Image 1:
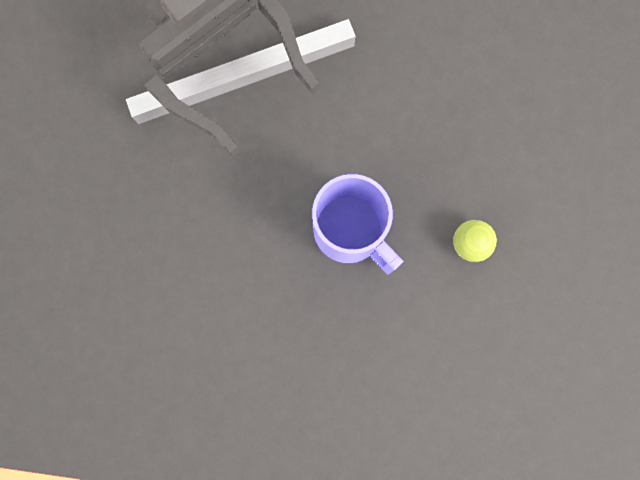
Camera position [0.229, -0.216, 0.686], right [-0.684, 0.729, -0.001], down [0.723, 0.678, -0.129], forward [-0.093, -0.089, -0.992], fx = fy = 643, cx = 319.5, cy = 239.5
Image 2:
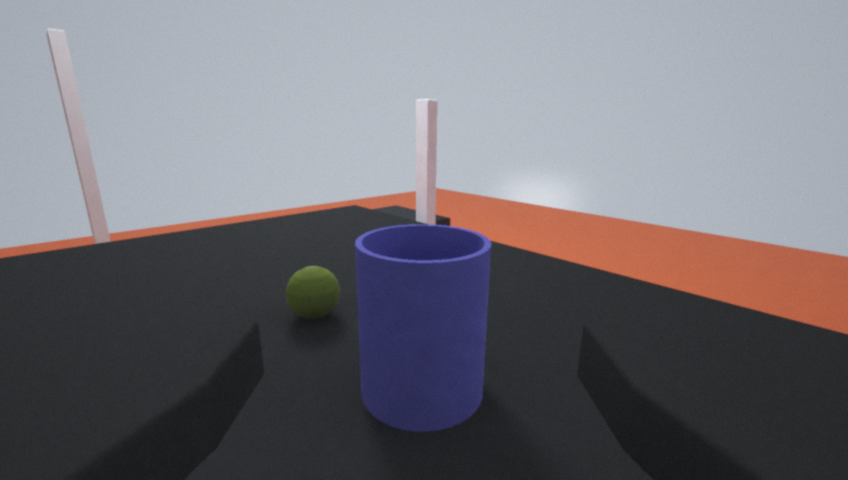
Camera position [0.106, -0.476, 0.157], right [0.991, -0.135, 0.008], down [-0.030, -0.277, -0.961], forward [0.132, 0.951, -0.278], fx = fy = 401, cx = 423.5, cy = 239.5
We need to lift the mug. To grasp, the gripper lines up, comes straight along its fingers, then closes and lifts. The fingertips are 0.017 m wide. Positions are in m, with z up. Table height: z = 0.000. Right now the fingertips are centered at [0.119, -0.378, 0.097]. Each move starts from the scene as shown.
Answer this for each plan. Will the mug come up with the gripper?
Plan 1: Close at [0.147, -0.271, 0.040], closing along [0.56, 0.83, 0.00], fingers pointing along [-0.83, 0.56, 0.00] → Yes
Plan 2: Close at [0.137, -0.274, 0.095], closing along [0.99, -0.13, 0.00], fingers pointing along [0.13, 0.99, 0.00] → Yes
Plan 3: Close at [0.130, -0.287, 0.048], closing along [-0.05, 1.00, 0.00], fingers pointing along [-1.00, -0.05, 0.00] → No
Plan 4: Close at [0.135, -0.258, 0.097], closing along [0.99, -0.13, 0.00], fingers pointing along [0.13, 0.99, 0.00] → Yes
